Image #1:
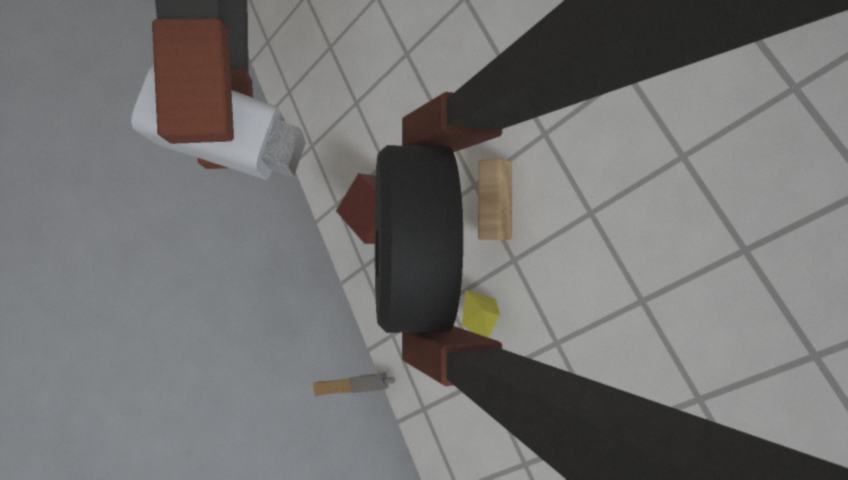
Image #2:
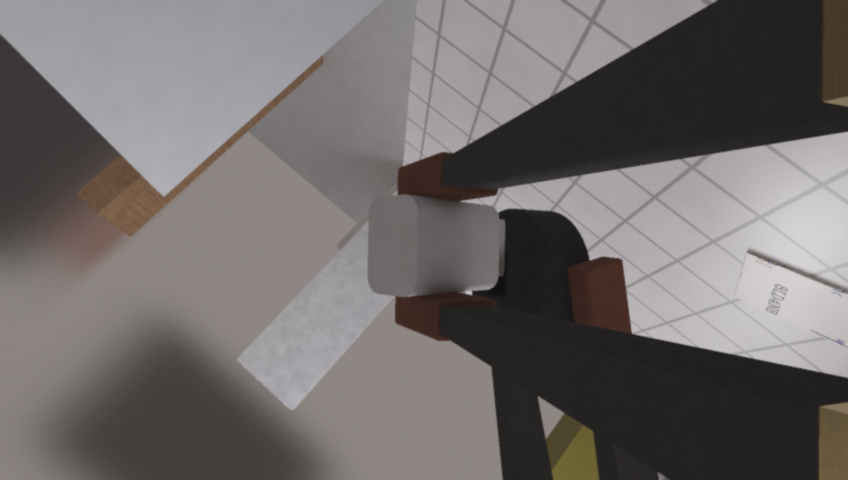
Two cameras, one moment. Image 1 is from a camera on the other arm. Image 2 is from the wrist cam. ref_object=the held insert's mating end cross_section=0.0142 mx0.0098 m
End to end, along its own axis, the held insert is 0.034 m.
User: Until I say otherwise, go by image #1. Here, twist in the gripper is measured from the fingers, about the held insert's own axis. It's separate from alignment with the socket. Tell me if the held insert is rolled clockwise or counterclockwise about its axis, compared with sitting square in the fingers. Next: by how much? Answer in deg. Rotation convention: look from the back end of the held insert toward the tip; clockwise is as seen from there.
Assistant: 0°
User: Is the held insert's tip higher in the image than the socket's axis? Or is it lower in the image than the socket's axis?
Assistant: higher
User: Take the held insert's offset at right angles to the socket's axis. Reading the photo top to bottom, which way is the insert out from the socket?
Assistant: Toward the top
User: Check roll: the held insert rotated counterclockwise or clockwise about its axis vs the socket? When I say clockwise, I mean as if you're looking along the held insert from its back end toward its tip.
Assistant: counterclockwise
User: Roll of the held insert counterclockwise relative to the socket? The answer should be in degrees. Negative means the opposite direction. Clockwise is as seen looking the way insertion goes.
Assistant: 4
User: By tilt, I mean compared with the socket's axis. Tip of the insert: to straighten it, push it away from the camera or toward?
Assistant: Away
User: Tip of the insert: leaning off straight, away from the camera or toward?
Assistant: Toward
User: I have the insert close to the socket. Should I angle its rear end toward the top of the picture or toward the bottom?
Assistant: Bottom
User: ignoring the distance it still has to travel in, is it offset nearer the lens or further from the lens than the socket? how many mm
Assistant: further from the lens, 11.0 mm
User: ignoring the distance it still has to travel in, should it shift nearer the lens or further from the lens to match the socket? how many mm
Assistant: nearer the lens, 11.0 mm
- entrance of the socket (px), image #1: [377, 254]
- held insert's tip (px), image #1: [297, 154]
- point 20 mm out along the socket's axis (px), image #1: [289, 254]
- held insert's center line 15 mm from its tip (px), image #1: [237, 133]
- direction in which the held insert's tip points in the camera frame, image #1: [0.94, 0.32, 0.11]
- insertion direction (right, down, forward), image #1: [0.99, 0.00, 0.12]
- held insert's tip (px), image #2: [490, 247]
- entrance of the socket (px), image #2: [497, 273]
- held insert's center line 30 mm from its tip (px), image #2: [406, 245]
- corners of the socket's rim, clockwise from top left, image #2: [489, 248], [508, 250], [505, 299], [486, 294]
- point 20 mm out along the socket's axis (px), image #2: [441, 273]
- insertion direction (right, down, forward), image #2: [0.89, 0.03, 0.45]
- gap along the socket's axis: 19.1 mm
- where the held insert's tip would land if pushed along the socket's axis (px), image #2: [548, 248]
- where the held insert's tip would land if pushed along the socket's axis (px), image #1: [375, 155]
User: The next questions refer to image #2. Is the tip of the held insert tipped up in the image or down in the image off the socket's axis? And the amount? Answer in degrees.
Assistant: up, 1°
